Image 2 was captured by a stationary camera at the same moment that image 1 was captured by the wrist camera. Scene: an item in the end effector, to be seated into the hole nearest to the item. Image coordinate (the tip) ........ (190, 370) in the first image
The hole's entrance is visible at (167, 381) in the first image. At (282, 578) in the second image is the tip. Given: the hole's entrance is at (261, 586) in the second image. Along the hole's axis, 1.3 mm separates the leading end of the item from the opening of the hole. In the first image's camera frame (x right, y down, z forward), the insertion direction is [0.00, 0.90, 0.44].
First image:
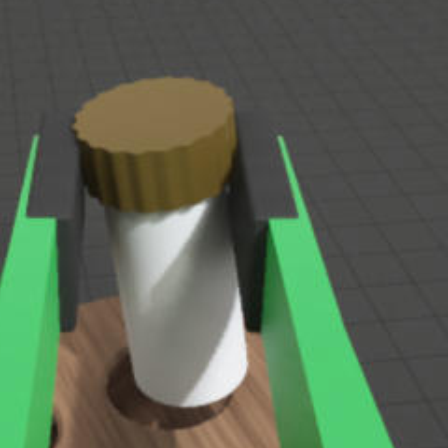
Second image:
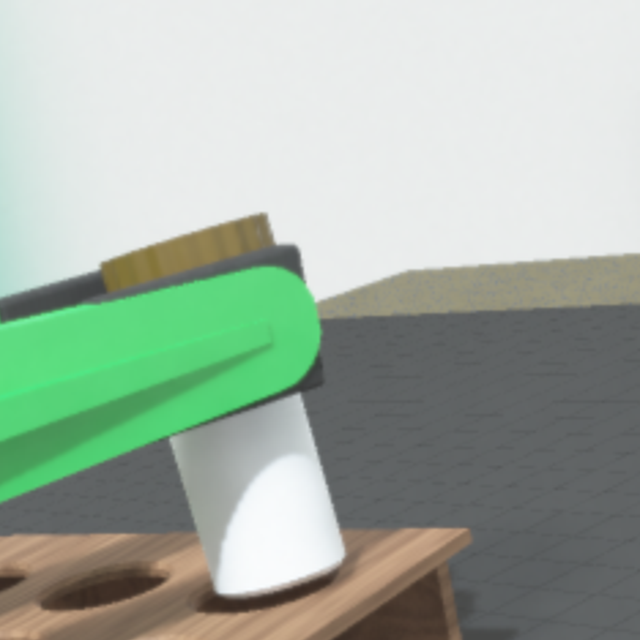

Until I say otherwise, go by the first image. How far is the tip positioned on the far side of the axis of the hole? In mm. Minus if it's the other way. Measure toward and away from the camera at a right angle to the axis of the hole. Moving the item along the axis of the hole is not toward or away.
1.5
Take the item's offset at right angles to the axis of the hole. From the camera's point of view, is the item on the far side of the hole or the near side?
The far side
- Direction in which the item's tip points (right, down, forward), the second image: [0.29, 0.94, 0.18]
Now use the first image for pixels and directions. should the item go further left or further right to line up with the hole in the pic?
further left
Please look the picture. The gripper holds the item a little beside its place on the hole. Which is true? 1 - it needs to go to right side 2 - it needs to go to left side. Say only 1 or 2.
2
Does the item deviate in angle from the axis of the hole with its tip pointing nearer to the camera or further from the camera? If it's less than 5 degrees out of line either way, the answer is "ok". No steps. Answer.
ok
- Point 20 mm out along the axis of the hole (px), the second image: (232, 451)
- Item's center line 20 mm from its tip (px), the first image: (176, 272)
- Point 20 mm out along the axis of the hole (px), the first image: (169, 283)
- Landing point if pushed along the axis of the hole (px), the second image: (284, 587)
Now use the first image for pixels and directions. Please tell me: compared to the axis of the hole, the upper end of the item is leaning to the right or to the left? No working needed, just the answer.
Left
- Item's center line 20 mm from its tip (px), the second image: (242, 442)
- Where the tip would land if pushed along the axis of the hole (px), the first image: (190, 376)
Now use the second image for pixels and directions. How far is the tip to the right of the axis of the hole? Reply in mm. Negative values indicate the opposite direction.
3.1
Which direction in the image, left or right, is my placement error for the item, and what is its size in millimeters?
Right, 3.1 mm
